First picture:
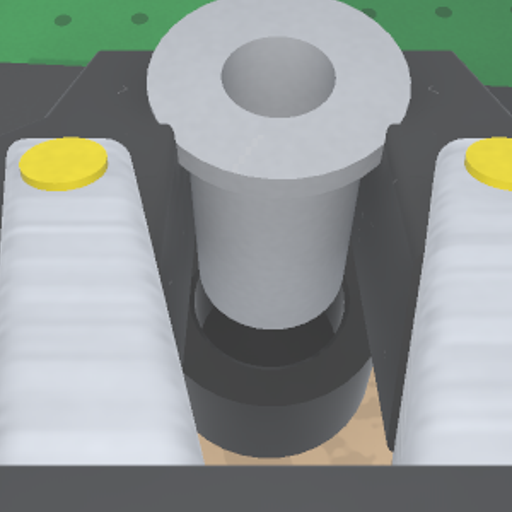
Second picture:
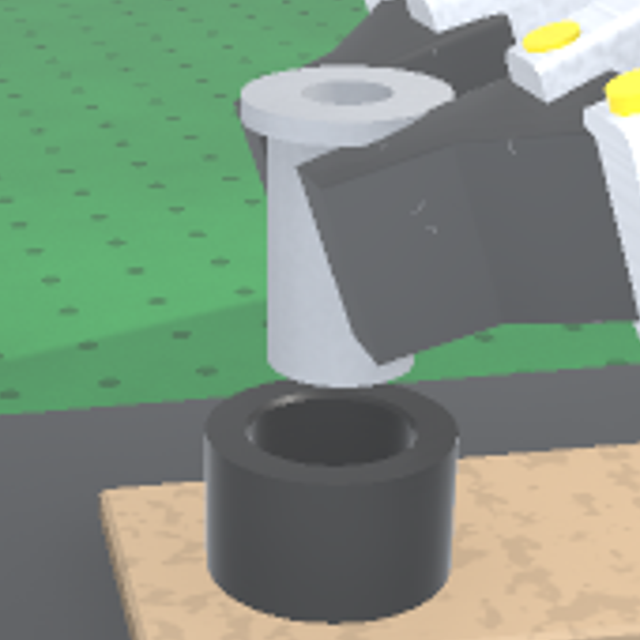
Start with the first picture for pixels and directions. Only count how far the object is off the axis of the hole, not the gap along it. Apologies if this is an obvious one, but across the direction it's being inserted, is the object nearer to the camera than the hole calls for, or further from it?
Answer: nearer
